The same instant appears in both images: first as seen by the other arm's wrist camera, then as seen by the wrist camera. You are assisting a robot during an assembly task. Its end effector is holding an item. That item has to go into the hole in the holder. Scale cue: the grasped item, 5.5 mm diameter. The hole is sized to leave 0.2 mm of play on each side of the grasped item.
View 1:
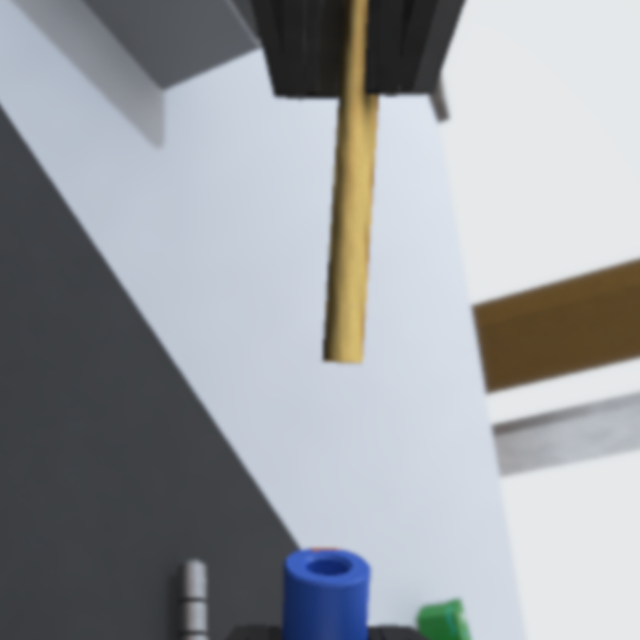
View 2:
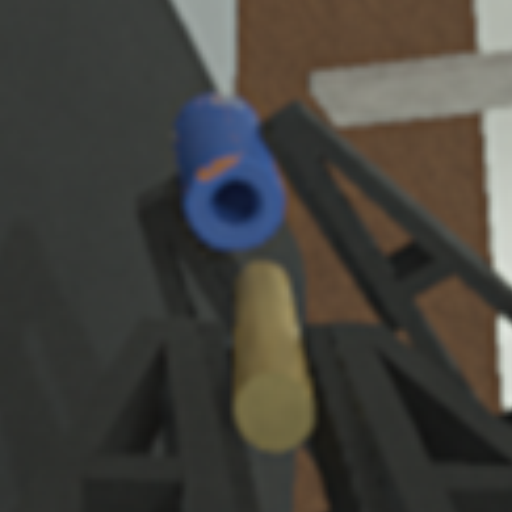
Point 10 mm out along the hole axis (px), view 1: [330, 498]
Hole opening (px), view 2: [235, 205]
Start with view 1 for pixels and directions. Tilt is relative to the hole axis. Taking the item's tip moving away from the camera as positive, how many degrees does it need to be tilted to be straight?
16°
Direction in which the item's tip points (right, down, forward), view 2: [0.13, 0.06, 0.99]
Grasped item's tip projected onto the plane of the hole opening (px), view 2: [235, 190]
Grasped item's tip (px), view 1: [342, 362]
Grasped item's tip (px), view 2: [262, 287]
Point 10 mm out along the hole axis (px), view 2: [243, 235]
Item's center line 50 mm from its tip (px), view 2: [272, 394]
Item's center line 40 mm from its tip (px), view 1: [360, 63]
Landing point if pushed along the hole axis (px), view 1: [333, 559]
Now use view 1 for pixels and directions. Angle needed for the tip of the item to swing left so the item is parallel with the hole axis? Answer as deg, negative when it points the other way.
-1
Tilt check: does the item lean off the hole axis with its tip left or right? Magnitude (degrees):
Left, 1°
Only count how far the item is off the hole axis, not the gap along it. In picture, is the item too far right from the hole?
Yes
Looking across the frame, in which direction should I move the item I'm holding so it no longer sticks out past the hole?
To the left.
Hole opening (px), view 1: [327, 564]
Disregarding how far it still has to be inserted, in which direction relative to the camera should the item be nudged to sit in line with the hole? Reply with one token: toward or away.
toward
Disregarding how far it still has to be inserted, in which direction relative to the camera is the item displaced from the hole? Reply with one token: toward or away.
away
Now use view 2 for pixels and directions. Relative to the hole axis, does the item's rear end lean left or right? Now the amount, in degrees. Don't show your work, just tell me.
Left, 2°
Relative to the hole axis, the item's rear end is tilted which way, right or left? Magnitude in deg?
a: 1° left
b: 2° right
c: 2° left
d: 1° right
c
